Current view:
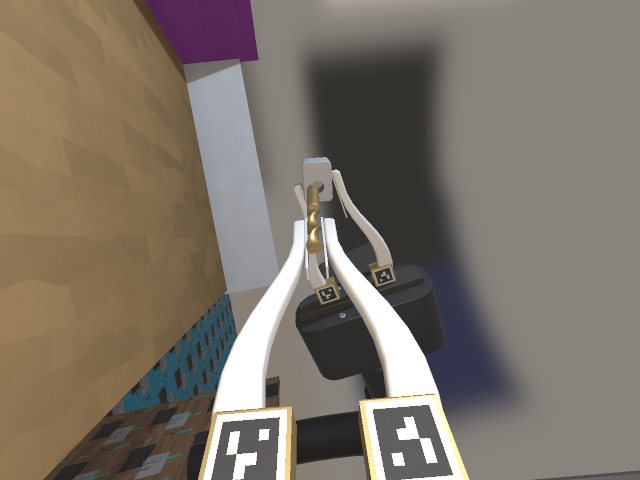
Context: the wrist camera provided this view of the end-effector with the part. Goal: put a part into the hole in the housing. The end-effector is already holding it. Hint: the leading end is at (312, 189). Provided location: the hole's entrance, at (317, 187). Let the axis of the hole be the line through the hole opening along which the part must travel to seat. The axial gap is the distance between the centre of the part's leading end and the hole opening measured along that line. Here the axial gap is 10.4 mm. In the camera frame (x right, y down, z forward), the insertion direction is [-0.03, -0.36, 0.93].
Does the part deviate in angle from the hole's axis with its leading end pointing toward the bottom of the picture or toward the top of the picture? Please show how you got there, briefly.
Leading end at (312, 189)
50 mm back along its center line: (314, 225)
If it were straight, that would be at (313, 211)
The difference has a component of 13.8 px toward the bottom of the picture
At about 2.17 px/mm, that's 13.8 / 2.17 = 6.4 mm
Its tail end leans asin(6.4 / 50) = 7° that way, so its leading end points toward the top of the picture
Answer: Up

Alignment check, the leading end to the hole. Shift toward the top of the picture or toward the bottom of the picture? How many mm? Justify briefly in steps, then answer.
Leading end at (312, 189), hole at (317, 187)
Gap along the axis ≈ 10.4 mm
Pushed straight in, it lands at (312, 186)
Its miss has a component of 0.7 px toward the top of the picture
Scale that way ≈ 1.58 px/mm
Offset = 0.7 / 1.58 = 0.4 mm
Answer: Down, 0.4 mm

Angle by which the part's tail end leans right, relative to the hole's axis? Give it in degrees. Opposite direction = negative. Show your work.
Leading end at (312, 189)
50 mm back along its center line: (314, 225)
If it were straight, that would be at (313, 211)
The difference has a component of 0.5 px right
At about 2.26 px/mm, that's 0.5 / 2.26 = 0.2 mm
Its tail end leans asin(0.2 / 50) = 0° that way
Answer: 0

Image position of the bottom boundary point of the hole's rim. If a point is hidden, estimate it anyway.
(317, 193)

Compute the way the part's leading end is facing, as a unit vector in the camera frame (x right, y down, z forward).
[-0.04, -0.47, 0.88]

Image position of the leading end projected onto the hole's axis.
(318, 190)

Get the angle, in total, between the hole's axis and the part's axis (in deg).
7°
